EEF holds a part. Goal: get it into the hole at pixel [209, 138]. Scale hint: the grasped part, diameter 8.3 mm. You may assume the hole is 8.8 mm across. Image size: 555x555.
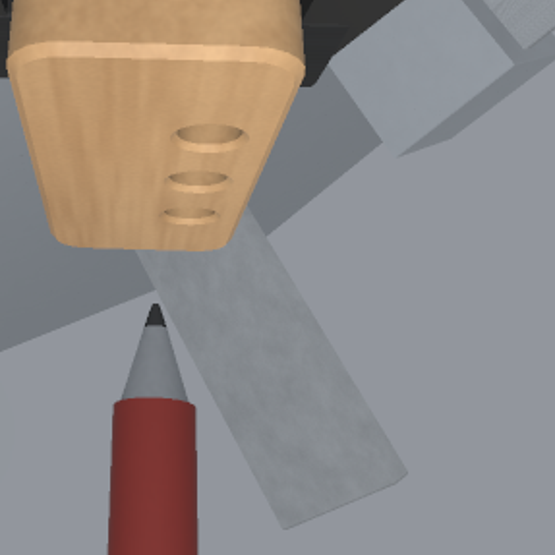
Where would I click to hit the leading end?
(155, 304)

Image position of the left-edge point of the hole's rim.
(176, 138)

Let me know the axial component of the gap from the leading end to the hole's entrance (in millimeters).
24.0 mm

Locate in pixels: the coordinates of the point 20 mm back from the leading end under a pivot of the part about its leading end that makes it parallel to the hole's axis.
(153, 519)

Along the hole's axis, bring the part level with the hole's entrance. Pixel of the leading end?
(157, 98)

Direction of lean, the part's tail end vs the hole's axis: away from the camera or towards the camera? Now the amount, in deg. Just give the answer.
towards, 7°

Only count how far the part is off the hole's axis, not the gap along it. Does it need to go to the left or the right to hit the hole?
right

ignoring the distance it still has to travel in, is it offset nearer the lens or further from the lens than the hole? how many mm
nearer the lens, 13.4 mm

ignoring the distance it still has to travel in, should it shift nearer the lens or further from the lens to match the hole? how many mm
further from the lens, 13.4 mm

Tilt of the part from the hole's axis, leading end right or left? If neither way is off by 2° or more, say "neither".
neither
